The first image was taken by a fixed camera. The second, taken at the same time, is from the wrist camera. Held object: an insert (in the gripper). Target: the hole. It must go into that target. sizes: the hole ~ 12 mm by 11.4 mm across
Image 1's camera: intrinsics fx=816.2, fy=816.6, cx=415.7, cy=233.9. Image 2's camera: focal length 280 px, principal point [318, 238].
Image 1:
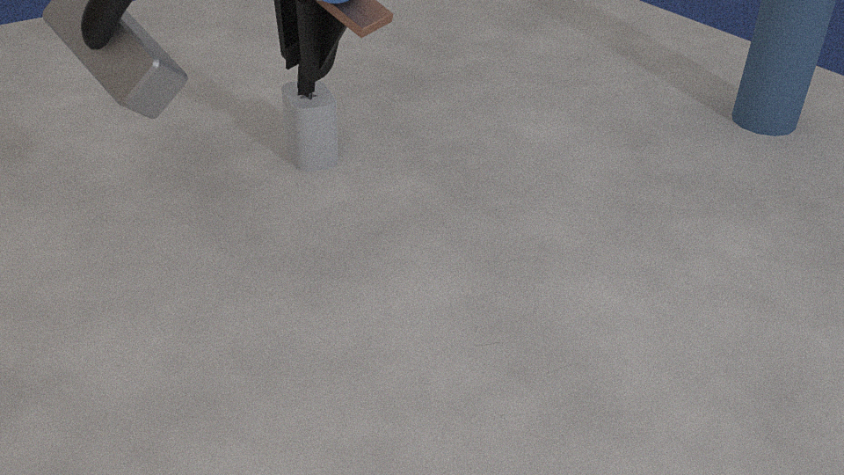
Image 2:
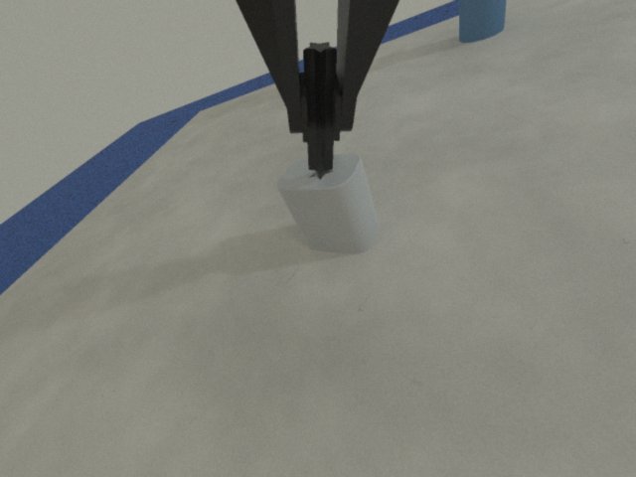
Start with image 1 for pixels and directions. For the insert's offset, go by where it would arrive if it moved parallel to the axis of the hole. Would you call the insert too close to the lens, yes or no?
Yes
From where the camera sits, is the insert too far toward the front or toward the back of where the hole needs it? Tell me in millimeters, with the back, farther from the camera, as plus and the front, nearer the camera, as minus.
-2.3 mm
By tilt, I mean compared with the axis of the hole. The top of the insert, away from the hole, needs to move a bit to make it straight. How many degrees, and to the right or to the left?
5° to the left
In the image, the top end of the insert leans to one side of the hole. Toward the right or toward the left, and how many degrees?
Toward the right, 5°
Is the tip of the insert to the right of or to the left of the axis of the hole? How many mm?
1.7 mm left
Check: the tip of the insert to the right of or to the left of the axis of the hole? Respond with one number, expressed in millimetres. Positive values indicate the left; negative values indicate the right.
1.7
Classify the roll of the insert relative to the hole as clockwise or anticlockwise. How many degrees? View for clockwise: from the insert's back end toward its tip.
6 degrees anticlockwise
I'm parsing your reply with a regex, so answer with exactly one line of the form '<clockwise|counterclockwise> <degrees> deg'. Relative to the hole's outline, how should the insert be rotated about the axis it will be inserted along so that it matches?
clockwise 6 deg
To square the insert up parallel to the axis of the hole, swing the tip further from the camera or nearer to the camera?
nearer
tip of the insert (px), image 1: [305, 91]
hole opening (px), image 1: [308, 95]
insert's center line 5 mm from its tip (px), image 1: [305, 85]
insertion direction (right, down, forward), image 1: [-0.03, 0.82, 0.57]
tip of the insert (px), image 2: [320, 167]
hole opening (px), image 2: [321, 171]
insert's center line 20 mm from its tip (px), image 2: [320, 124]
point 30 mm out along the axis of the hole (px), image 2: [296, 106]
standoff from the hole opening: 3.6 mm
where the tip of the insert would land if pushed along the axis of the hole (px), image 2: [323, 174]
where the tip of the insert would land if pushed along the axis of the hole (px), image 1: [305, 97]
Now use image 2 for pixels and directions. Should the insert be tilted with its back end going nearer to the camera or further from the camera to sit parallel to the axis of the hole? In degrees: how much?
12 degrees further
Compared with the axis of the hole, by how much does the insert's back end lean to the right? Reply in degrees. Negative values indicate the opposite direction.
17
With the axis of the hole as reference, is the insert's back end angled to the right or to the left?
right
